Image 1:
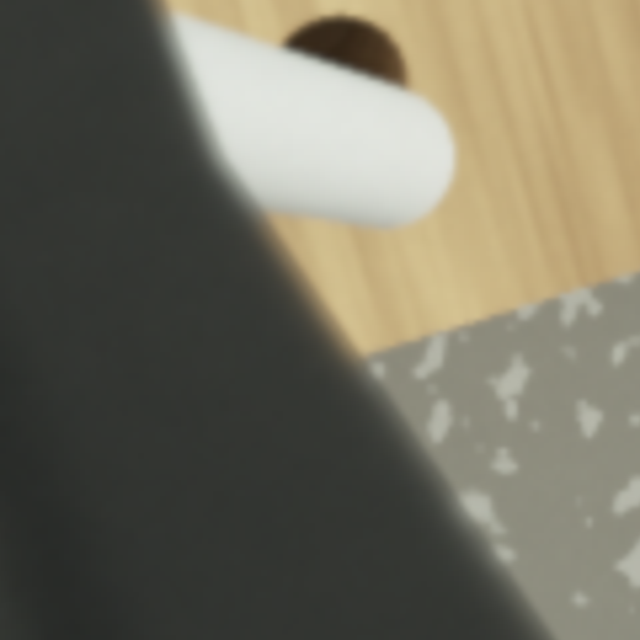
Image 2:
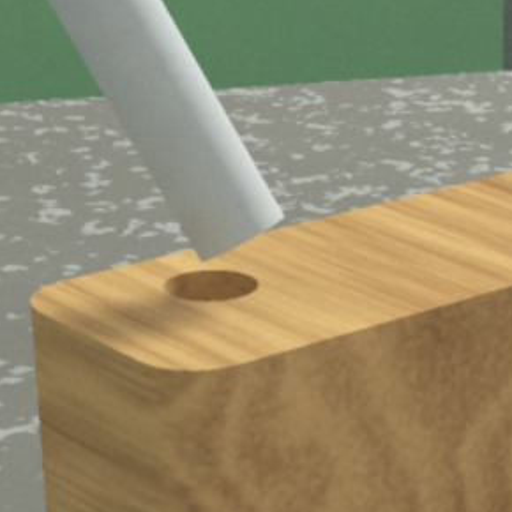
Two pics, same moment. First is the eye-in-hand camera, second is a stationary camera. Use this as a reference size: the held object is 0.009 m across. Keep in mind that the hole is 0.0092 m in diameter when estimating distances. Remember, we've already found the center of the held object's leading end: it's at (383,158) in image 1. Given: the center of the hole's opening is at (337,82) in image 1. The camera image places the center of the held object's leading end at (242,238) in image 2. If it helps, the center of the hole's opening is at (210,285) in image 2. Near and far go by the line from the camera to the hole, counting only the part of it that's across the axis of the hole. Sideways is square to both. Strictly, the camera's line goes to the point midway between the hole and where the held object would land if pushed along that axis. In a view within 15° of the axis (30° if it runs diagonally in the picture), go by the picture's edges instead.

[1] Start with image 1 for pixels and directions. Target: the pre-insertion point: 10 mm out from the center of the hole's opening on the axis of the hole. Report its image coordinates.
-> (361,124)

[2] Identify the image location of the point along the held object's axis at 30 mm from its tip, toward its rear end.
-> (257,127)

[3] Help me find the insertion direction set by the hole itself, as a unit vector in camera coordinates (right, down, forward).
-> [0.00, -0.27, 0.96]

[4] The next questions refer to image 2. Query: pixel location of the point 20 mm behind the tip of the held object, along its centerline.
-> (135,52)

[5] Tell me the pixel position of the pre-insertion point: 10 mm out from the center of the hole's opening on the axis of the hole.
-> (206,187)

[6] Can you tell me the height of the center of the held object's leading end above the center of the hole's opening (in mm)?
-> 5.6 mm

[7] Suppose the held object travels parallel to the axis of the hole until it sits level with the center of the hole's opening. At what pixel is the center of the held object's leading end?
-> (244,293)

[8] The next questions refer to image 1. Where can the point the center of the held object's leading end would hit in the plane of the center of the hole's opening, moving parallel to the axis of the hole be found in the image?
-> (369,133)

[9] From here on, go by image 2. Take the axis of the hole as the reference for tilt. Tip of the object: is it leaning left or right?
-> Right.

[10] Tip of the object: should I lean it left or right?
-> Left.

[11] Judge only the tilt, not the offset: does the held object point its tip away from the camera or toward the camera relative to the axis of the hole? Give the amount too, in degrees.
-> toward, 12°

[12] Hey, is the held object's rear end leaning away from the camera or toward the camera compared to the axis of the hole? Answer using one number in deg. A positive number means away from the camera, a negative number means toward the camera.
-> 12

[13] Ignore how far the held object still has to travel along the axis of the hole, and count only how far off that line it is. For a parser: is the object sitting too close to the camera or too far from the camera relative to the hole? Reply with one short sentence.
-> It is too close to the camera.

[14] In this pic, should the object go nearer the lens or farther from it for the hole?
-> Farther
